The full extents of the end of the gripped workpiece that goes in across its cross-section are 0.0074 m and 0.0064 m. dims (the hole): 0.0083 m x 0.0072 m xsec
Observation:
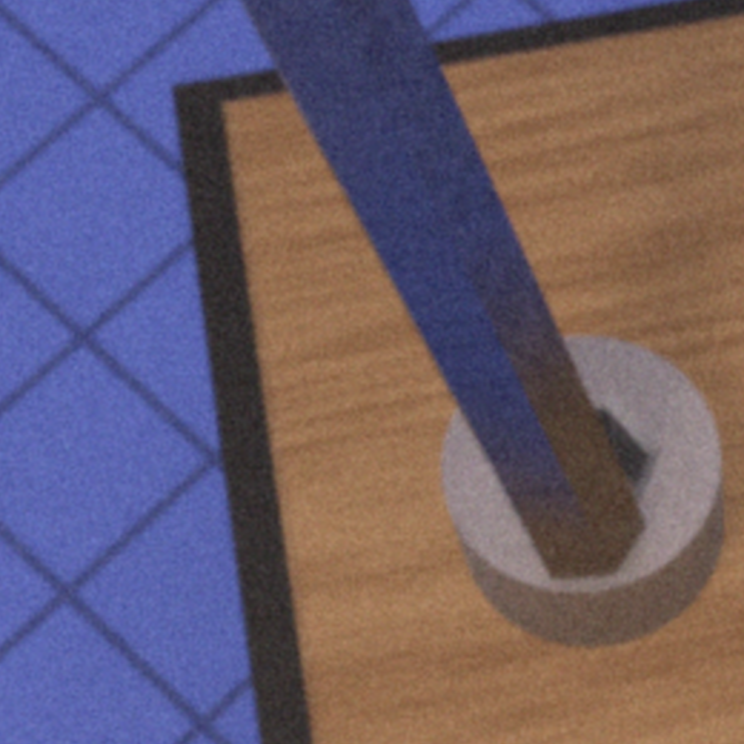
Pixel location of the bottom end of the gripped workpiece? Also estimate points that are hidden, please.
[588, 535]

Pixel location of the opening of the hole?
[581, 461]

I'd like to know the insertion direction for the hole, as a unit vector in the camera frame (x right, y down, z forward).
[0.00, 0.32, 0.95]

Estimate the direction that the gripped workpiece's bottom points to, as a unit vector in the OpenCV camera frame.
[0.19, 0.47, 0.86]

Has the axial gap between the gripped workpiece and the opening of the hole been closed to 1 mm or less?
yes

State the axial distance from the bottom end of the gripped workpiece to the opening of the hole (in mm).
1 mm

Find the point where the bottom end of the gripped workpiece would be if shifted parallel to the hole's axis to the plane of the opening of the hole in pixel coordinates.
[589, 540]

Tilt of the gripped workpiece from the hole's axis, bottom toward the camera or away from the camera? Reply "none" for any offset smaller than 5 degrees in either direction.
toward

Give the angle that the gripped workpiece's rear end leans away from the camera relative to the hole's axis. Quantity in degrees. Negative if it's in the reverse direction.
12

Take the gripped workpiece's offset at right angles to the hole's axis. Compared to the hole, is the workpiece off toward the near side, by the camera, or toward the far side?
Toward the near side, 5 mm.

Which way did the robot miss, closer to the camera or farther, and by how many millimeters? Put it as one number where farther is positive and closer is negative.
-5 mm

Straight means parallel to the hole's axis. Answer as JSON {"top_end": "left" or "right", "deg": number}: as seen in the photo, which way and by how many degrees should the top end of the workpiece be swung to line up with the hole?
{"top_end": "right", "deg": 9}

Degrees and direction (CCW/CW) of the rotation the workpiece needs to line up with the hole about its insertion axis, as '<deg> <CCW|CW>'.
11 CCW

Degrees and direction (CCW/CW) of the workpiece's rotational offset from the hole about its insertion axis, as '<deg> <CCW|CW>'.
11 CW
